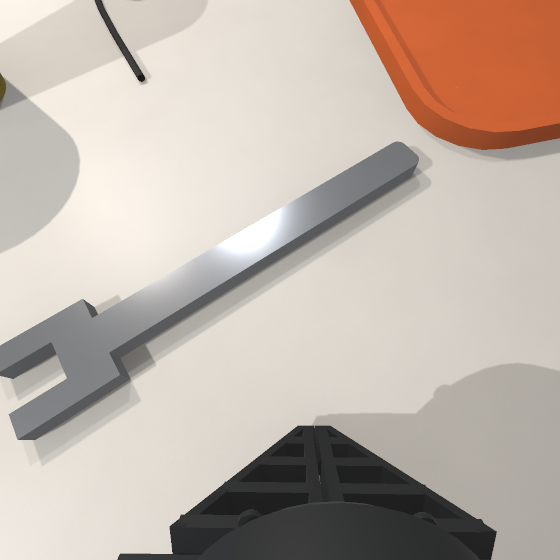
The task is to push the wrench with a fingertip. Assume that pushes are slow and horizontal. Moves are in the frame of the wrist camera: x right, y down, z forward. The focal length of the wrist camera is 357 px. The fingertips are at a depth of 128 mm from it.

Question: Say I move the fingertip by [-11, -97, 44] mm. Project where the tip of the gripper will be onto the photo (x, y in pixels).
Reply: [282, 193]

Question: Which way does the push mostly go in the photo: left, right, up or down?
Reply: up

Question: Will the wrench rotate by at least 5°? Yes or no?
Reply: Yes

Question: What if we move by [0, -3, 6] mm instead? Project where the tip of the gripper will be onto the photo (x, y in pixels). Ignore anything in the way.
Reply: [312, 419]
